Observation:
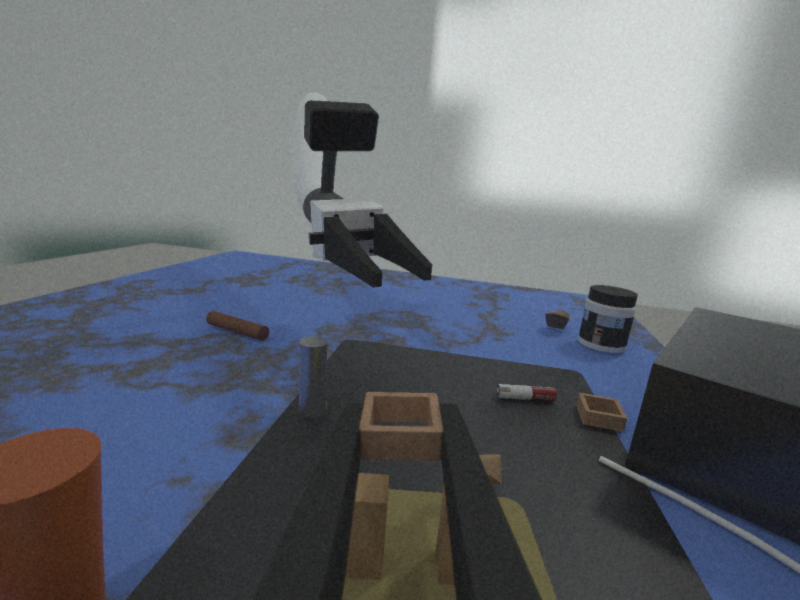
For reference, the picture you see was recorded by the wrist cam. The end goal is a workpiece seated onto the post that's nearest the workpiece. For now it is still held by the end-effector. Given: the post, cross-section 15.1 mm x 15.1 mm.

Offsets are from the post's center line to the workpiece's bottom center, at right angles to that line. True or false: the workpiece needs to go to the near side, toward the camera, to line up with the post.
False
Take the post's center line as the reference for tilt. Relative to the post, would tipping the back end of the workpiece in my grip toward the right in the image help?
Yes
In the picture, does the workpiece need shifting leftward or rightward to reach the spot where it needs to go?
It needs shifting leftward.
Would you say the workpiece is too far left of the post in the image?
No
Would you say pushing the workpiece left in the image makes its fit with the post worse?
No
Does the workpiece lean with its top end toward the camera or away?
away
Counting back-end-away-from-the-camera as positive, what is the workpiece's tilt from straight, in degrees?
3.0 degrees
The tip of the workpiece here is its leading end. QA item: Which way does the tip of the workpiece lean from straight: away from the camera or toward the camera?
The tip leans 3.0° toward the camera.
